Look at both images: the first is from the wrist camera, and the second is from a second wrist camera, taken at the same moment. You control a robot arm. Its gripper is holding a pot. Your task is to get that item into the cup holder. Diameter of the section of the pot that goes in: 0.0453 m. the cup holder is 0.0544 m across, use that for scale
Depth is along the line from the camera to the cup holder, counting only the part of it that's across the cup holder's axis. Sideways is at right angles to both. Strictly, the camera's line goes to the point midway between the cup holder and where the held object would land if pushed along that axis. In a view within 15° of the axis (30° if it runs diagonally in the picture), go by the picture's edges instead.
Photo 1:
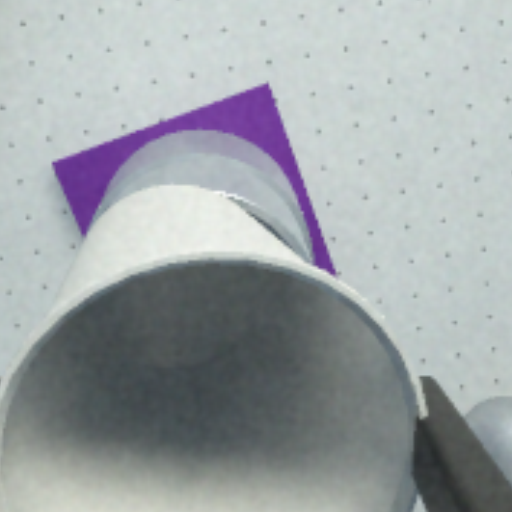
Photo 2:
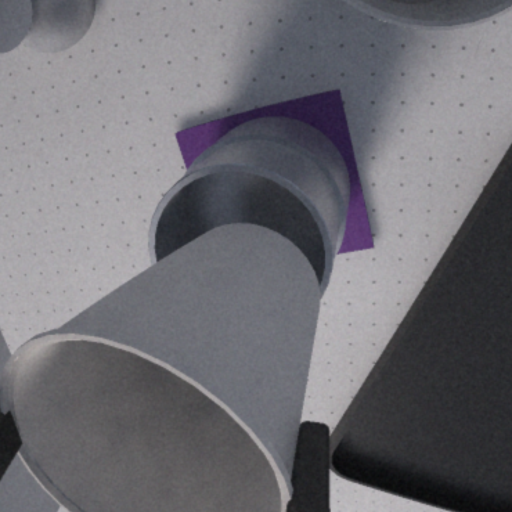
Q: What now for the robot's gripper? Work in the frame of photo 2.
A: Tilt the pot's back end 6° right, pivoting on its tip. Move the pot 8.0 mm left and 7.0 mm toward the camera. Then slide it straight in.
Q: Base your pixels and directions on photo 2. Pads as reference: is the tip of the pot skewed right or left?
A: right
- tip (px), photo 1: (174, 279)
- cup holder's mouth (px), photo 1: (196, 310)
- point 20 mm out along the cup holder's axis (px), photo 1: (195, 345)
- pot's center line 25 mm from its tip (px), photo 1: (183, 323)
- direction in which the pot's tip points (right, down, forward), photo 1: [-0.13, -0.26, 0.96]
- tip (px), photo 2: (248, 292)
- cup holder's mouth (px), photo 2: (236, 256)
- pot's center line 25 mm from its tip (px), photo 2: (218, 336)
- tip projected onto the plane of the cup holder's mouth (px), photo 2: (251, 285)
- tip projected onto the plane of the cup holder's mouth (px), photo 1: (175, 273)
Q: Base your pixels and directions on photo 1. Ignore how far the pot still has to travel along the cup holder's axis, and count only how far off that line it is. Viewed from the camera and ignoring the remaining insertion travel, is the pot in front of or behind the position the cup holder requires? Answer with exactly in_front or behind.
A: in_front
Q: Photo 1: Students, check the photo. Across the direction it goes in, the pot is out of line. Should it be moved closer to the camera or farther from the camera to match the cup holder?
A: Farther
